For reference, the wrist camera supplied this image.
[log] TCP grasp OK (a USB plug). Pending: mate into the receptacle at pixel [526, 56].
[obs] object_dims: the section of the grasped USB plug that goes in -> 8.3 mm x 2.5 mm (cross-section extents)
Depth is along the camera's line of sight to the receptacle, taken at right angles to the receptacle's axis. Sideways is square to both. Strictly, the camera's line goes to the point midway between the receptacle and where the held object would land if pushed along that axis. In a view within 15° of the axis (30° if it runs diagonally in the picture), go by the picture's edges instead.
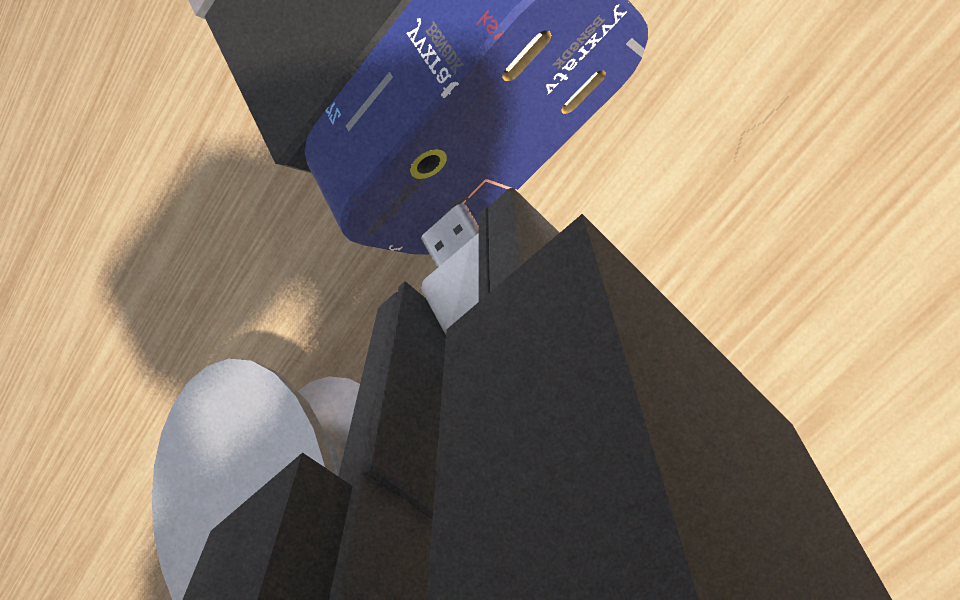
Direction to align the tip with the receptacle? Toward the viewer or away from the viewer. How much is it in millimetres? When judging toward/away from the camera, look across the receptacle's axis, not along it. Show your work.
Tip at (442, 221), receptacle at (526, 56)
Gap along the axis ≈ 10.4 mm
Pushed straight in, it lands at (411, 168)
Its miss has a component of 25.5 px away from the viewer
Scale that way ≈ 4.36 px/mm
Offset = 25.5 / 4.36 = 5.8 mm
Answer: 5.8 mm toward
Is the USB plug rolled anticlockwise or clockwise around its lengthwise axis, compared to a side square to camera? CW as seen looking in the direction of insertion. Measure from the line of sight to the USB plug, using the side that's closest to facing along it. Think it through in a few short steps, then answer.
Across its tip, its midline runs from (422, 238) to (463, 202)
Square to the camera, that would run from (417, 235) to (467, 206)
So it's rolled about 23° anticlockwise
Answer: Anticlockwise
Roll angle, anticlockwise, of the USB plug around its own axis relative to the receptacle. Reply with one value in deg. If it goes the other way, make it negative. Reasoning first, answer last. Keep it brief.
Across its tip, its midline runs from (422, 238) to (463, 202)
Matched to the receptacle, that would run from (424, 239) to (462, 202)
So it's rolled about 5° clockwise
Answer: -5
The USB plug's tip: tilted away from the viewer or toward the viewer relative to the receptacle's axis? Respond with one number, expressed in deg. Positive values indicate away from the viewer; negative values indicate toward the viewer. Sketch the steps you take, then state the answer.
Tip at (442, 221)
10 mm back along its center line: (475, 277)
If it were straight, that would be at (475, 275)
The difference has a component of 1.5 px away from the viewer
At about 3.33 px/mm, that's 1.5 / 3.33 = 0.5 mm
Its back end leans asin(0.5 / 10) = 3° that way, so its tip points toward the viewer
Answer: -3
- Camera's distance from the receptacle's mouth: 10.3 cm
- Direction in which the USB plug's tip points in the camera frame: [-0.46, -0.81, 0.37]
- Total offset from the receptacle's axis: 22.8 mm
